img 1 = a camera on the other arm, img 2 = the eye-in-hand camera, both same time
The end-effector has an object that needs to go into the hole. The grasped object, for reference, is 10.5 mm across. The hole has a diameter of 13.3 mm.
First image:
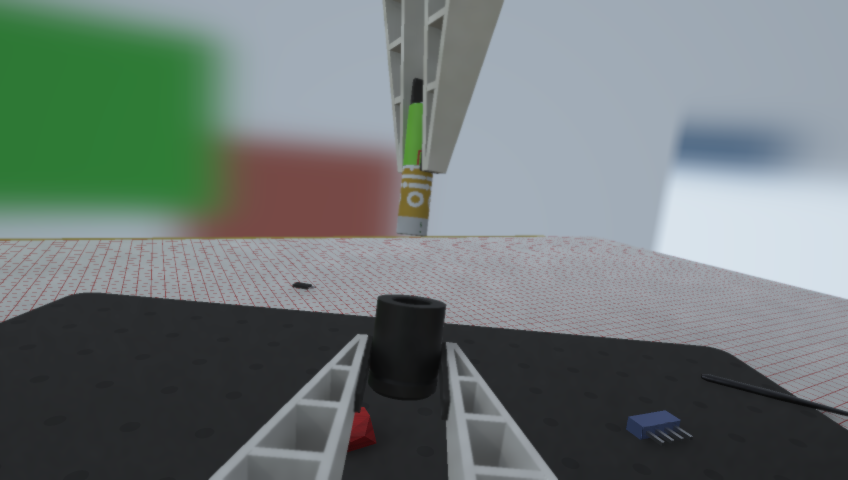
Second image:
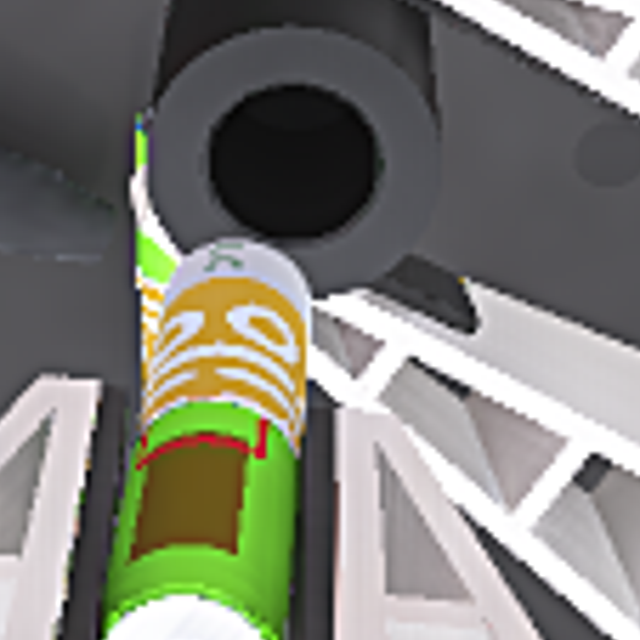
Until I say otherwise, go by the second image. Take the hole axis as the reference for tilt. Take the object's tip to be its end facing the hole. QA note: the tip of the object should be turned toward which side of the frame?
Left
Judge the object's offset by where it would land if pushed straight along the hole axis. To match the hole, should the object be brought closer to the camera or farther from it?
Closer
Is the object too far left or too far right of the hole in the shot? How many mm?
Left, 3.5 mm
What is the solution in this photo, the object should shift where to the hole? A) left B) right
B
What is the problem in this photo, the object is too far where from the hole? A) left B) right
A
